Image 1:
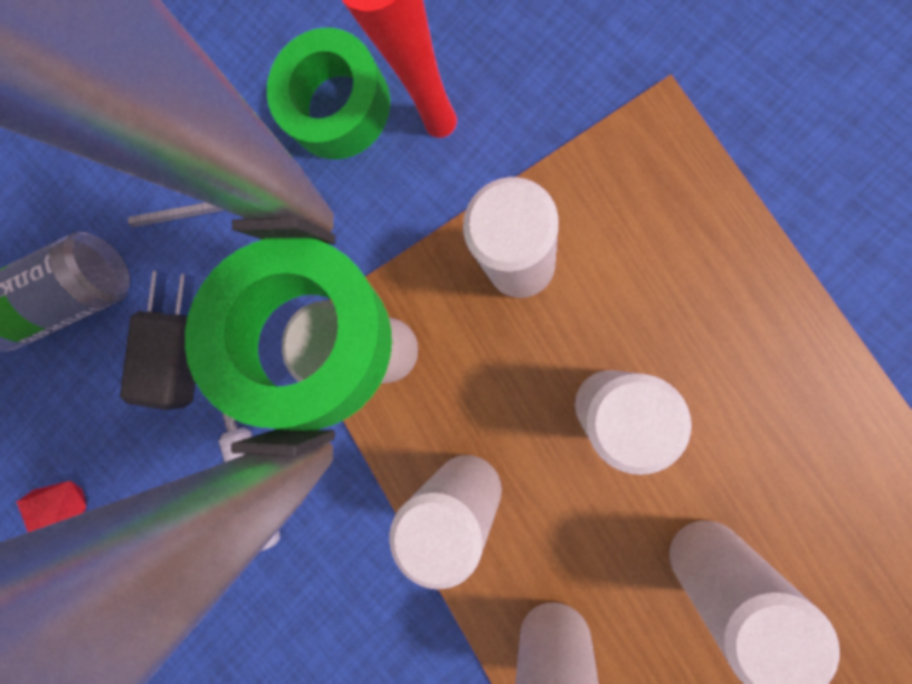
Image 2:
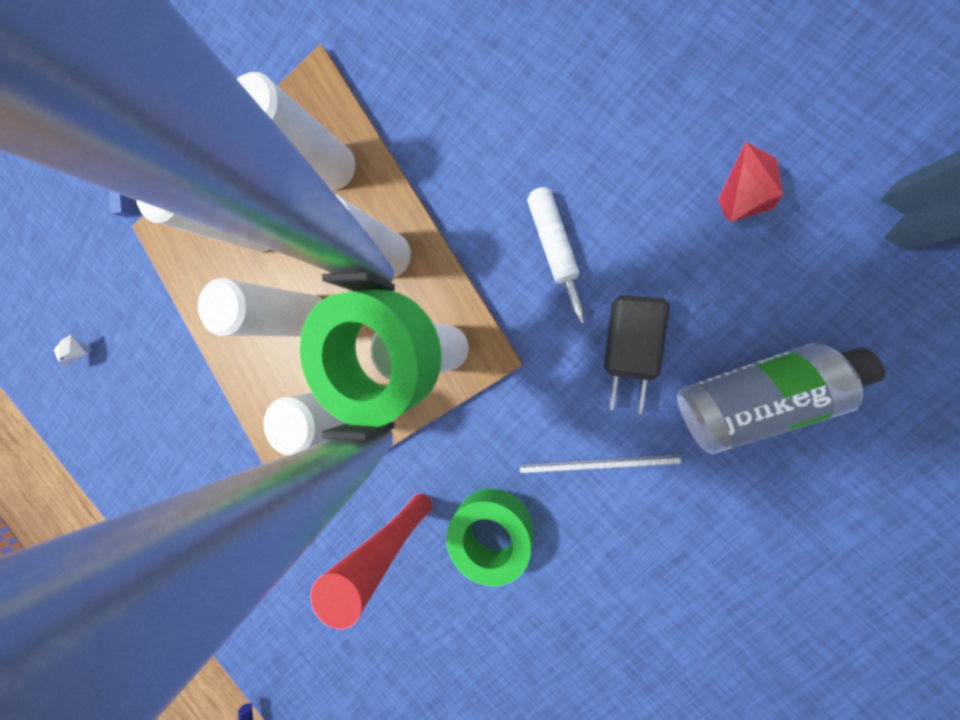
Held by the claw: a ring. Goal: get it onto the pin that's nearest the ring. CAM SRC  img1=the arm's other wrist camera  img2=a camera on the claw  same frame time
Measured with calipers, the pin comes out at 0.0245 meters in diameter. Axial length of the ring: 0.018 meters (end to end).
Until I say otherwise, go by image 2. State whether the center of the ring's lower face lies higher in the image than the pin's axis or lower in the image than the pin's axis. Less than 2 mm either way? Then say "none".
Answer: none
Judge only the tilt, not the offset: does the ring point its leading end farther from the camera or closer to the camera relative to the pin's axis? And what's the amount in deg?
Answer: 7 deg closer
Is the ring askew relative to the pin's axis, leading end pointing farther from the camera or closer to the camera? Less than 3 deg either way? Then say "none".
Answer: closer
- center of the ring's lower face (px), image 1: (307, 344)
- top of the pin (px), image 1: (320, 345)
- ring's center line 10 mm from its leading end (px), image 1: (293, 335)
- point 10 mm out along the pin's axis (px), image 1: (303, 344)
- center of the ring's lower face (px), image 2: (386, 351)
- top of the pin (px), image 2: (397, 350)
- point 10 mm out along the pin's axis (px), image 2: (384, 351)
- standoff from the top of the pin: 8.3 mm
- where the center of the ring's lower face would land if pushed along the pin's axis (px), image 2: (396, 350)
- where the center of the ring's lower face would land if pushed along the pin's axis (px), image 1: (321, 345)
